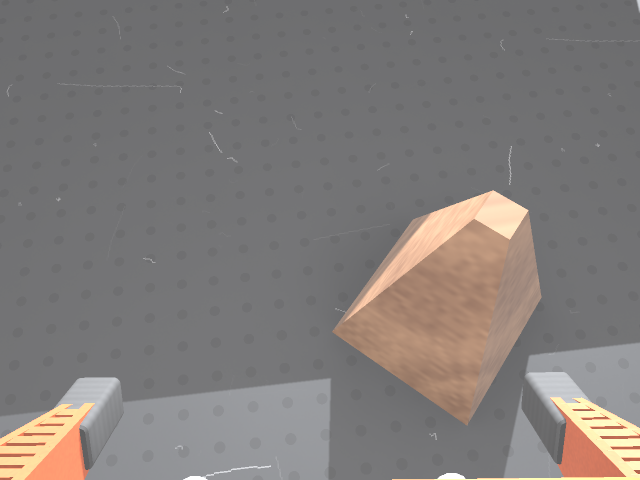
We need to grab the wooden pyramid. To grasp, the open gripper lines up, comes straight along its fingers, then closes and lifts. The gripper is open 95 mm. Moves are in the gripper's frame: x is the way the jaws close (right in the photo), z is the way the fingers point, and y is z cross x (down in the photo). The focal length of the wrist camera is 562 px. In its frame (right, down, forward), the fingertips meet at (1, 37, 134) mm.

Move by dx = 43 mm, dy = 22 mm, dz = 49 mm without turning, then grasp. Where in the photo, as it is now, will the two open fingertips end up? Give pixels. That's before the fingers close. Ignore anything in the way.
(308, 374) and (594, 371)

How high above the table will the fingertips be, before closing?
22 mm

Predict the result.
It slips out as the fingers close.
